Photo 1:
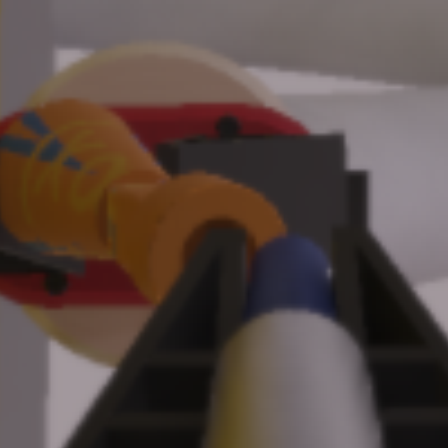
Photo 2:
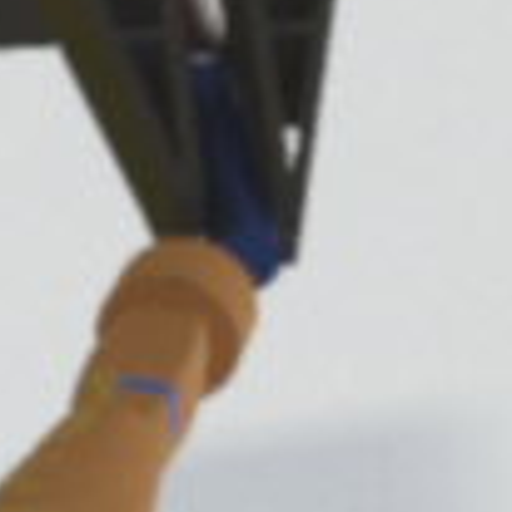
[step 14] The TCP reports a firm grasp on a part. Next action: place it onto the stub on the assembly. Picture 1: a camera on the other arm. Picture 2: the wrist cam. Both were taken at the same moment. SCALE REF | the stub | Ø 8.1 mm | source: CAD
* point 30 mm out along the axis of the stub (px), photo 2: (286,408)
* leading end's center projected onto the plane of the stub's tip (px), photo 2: (180,270)

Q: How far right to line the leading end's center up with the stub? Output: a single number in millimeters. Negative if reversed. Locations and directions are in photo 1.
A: 7

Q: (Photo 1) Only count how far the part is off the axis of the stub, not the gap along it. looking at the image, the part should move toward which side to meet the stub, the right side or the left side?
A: the right side
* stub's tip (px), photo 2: (246,262)
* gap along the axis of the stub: 7 mm
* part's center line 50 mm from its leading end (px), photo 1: (97,193)
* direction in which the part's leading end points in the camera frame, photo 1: [0.34, 0.13, -0.93]
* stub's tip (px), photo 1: (289,274)

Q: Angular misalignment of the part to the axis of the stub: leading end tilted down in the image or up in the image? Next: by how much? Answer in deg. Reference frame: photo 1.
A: 0°
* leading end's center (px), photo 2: (187,301)
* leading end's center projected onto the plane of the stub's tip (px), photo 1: (217,270)
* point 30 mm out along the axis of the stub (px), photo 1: (288,225)

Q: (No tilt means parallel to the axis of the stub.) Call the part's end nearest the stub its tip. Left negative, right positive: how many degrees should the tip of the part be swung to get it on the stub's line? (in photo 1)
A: -20°

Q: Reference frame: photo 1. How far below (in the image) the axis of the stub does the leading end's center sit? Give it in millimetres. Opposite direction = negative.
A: 0

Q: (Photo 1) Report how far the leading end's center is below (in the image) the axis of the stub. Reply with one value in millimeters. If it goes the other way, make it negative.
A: 0
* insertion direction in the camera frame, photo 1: [-0.01, 0.14, -0.99]
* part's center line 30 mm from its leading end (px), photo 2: (108,452)
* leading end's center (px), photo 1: (219,257)
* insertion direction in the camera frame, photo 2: [-0.01, -0.56, 0.83]
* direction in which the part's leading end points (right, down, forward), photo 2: [0.34, -0.55, 0.76]
